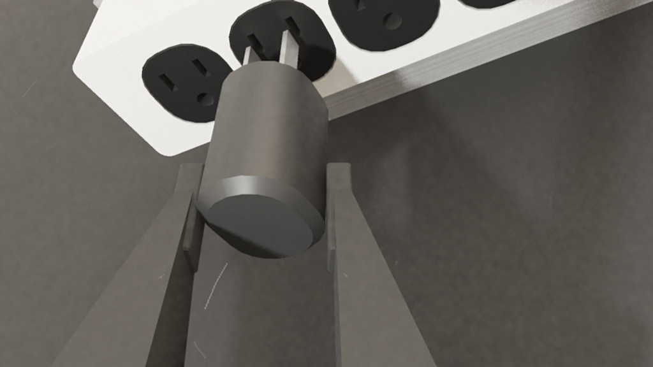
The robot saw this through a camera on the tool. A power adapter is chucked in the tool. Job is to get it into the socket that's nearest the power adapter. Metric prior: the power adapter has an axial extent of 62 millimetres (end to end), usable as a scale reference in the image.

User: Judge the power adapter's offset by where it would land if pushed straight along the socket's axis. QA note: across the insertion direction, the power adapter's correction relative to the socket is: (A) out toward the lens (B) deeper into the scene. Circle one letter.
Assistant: A
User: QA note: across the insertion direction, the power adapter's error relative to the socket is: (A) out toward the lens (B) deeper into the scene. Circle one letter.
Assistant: B
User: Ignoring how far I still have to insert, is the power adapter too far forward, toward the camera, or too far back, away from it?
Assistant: It's too far back.
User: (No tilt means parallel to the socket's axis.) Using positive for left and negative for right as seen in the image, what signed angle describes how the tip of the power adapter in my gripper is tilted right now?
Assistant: -2.2°
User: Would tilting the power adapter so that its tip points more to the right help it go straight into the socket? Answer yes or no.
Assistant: no
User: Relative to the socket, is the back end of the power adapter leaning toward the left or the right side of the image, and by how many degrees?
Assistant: Toward the left side, 2.2 degrees
